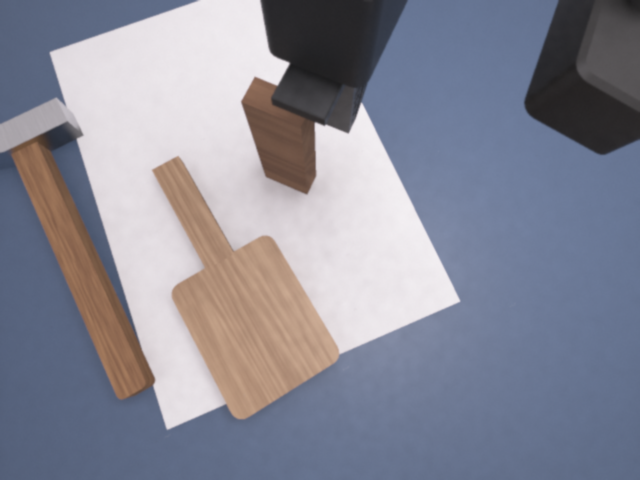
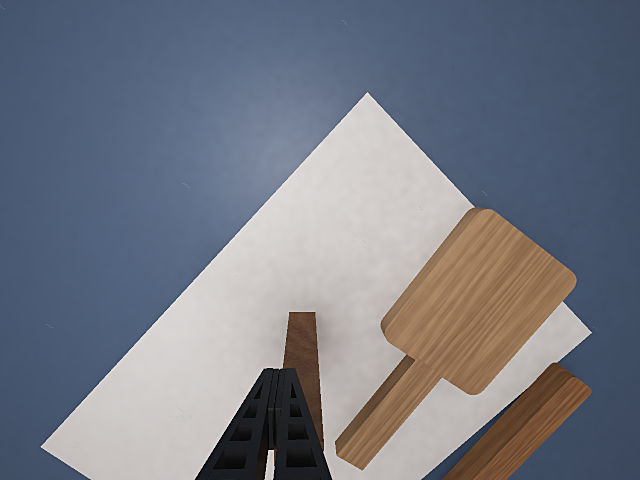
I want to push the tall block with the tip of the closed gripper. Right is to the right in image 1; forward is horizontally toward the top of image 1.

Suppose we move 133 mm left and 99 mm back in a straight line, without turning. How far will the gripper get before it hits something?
About 22 mm
